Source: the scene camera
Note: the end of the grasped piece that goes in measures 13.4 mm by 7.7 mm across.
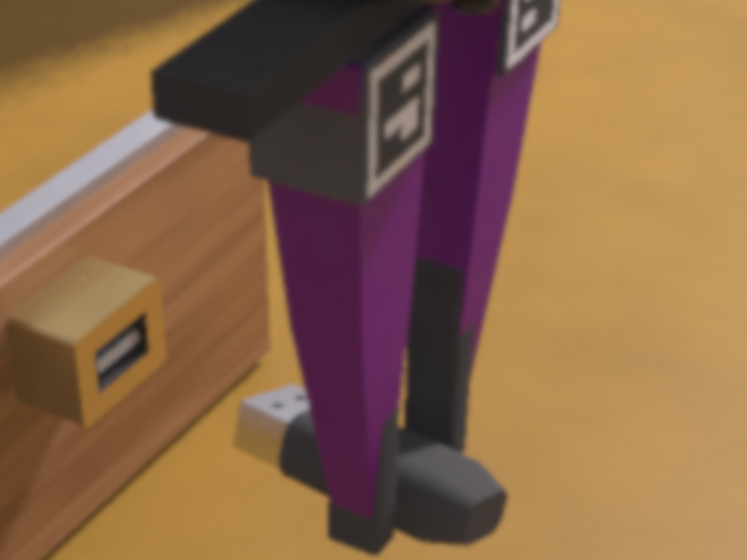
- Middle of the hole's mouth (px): (122,352)
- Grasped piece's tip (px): (262,414)
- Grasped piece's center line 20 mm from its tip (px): (367,463)
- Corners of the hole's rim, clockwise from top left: (94,352), (145,310), (149,352), (99,394)
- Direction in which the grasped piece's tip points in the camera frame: [-0.75, -0.36, 0.56]
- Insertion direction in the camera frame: [-0.81, -0.30, 0.50]
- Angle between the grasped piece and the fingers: 90°
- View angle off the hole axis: 58°
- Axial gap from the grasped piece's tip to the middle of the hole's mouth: 26.8 mm
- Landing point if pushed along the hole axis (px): (123,365)
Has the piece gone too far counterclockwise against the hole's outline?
No
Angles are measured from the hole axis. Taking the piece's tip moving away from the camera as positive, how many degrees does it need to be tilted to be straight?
-4°
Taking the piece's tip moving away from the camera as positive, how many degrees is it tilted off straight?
4°
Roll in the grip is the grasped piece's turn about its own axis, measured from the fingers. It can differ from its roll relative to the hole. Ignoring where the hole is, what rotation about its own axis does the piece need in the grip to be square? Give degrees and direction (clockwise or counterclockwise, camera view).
18° counterclockwise
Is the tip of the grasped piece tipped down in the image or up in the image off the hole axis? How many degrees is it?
5° up
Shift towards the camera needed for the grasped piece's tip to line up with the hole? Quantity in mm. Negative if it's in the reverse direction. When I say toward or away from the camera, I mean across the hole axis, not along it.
1.6
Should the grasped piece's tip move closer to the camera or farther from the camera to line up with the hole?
Closer
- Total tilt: 6°
